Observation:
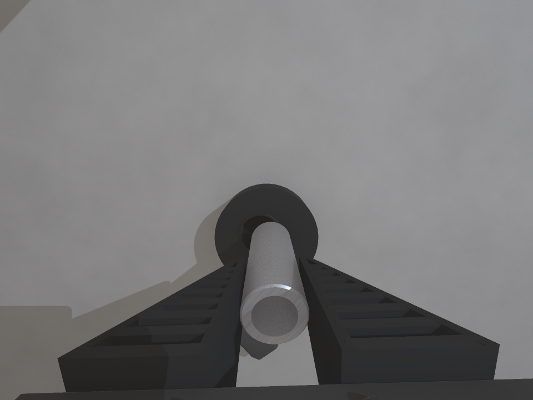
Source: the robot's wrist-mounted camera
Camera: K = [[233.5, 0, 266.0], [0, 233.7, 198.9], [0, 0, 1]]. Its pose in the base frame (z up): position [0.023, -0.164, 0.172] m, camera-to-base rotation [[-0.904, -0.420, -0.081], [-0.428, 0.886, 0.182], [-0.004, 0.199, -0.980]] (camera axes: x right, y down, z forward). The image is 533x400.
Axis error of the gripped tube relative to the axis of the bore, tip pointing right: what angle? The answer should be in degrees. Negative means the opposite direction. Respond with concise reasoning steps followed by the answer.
Tip at (270, 240)
50 mm back along its center line: (273, 283)
If it were straight, that would be at (272, 281)
The difference has a component of 0.7 px right
At about 2.19 px/mm, that's 0.7 / 2.19 = 0.3 mm
Its rear end leans asin(0.3 / 50) = 0° that way
Final answer: 0
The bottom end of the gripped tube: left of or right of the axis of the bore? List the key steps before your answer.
Tip at (270, 240), bore at (260, 234)
Gap along the axis ≈ 1.8 mm
Pushed straight in, it lands at (270, 239)
Its miss has a component of 10.7 px right
Scale that way ≈ 1.49 px/mm
Offset = 10.7 / 1.49 = 7.2 mm
Final answer: Right
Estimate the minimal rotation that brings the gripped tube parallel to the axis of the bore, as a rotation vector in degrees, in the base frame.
[1, 1, 0]
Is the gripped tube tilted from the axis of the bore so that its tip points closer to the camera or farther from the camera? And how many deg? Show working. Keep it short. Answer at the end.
Tip at (270, 240)
50 mm back along its center line: (273, 283)
If it were straight, that would be at (272, 281)
The difference has a component of 2.4 px farther from the camera
At about 1.99 px/mm, that's 2.4 / 1.99 = 1.2 mm
Its rear end leans asin(1.2 / 50) = 1° that way, so its tip points closer to the camera
Final answer: Closer, 1°
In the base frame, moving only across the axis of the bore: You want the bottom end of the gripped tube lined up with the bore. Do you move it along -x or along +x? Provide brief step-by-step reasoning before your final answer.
Move right ≈ -7.2 mm, along [-0.91, -0.41, 0.00]
Move farther from the camera ≈ -3.4 mm, along [-0.41, 0.91, 0.00]
x: -7.2 × -0.91 + -3.4 × -0.41 = 7.9 mm
Final answer: +x
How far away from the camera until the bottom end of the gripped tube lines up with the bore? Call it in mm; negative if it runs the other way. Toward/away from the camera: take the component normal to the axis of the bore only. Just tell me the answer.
-3.4
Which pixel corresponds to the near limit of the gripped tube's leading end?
(271, 221)
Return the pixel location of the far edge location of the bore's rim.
(259, 252)
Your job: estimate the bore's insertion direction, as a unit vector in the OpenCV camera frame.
[0.00, -0.20, 0.98]
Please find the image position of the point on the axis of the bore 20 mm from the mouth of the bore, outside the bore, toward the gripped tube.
(259, 246)
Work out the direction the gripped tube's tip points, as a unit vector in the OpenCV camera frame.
[0.00, -0.22, 0.97]
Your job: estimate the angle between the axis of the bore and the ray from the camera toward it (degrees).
20°
